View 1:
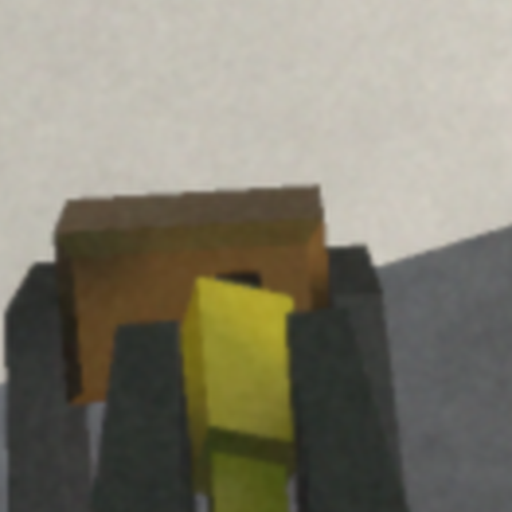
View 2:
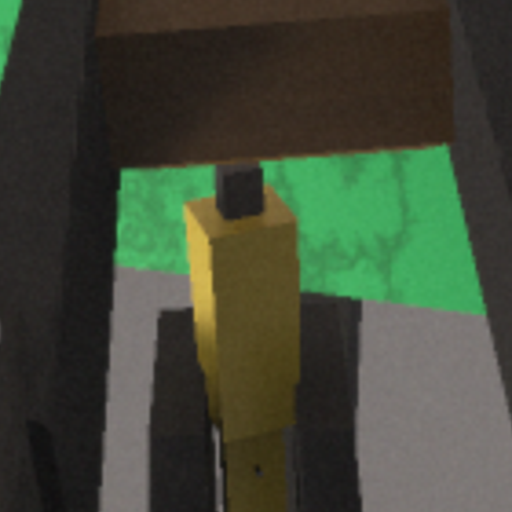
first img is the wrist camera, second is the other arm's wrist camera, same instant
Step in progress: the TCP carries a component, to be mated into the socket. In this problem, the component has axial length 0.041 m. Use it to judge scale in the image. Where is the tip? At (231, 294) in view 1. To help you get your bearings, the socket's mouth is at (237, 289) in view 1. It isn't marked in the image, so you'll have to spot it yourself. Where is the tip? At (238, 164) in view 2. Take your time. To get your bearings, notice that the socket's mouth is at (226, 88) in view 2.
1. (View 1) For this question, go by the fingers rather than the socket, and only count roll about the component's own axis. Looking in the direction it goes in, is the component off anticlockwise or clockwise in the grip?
clockwise
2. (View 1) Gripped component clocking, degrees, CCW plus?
-19°
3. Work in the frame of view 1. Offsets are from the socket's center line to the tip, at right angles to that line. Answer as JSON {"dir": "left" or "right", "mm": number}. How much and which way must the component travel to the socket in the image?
{"dir": "right", "mm": 0.6}
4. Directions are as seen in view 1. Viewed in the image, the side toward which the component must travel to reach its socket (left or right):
Right
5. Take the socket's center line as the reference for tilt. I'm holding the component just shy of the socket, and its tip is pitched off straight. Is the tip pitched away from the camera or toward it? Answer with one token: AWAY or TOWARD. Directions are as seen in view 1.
TOWARD
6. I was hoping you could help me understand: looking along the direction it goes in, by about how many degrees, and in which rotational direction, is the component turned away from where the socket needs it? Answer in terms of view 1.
19° clockwise
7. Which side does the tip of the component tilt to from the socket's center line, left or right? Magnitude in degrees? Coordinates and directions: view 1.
Left, 3°
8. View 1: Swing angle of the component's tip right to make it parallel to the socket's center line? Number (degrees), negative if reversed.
+3
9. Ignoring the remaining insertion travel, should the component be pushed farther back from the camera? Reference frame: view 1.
Yes.
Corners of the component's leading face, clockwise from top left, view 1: (215, 277), (255, 286), (247, 312), (207, 303)
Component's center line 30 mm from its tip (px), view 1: (247, 493)
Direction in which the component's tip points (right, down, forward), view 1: [0.00, -0.37, 0.93]
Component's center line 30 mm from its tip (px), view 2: (251, 441)
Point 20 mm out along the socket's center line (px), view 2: (242, 253)
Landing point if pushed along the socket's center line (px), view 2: (228, 66)
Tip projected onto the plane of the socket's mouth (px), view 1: (232, 258)
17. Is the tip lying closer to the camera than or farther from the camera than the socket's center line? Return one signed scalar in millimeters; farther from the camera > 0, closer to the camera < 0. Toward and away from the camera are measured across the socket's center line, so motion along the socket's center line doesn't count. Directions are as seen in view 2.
+3.5
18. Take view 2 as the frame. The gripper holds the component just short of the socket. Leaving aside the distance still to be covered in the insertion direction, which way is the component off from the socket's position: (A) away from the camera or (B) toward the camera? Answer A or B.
A
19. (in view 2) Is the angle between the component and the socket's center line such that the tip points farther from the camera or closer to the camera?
Farther
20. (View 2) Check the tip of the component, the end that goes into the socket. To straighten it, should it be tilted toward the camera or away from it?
Toward the camera
